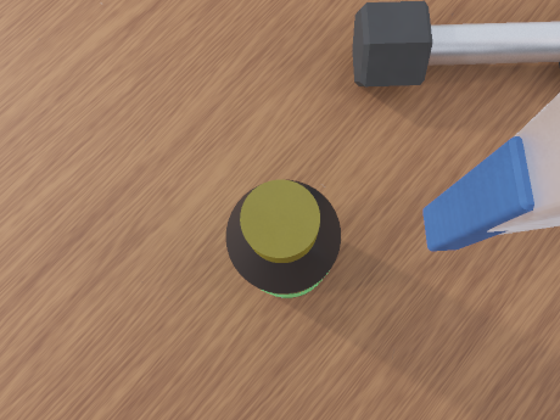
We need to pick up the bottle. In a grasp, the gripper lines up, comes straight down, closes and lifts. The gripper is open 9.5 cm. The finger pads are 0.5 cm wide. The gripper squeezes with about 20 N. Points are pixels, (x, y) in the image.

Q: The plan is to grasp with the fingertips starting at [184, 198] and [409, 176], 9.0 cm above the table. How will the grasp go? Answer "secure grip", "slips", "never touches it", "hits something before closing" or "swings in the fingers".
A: slips
